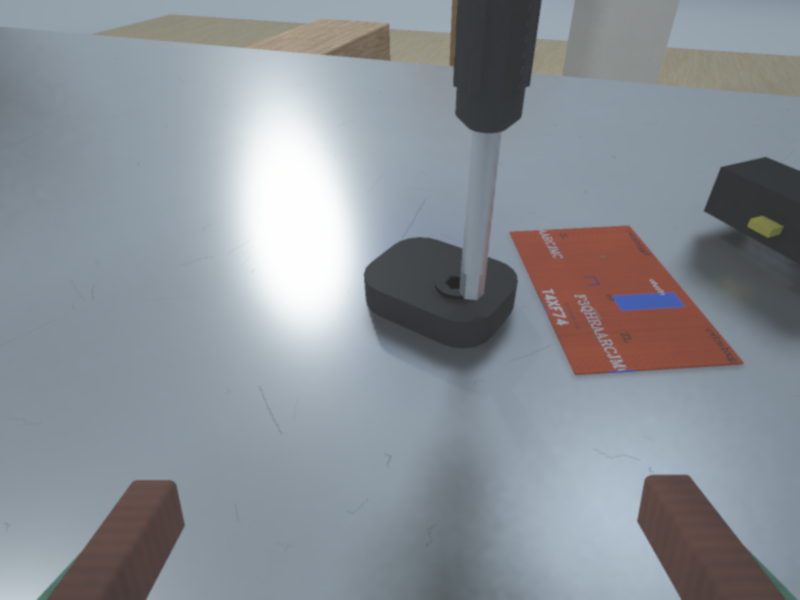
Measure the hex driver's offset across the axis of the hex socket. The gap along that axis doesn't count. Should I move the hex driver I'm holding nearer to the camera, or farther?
I should move it farther.
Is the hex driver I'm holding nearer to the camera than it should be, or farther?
It's nearer than it should be.
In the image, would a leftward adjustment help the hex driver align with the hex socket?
Yes
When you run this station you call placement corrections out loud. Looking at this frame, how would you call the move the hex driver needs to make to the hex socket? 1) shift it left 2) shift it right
1
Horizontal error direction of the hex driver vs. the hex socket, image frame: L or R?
R
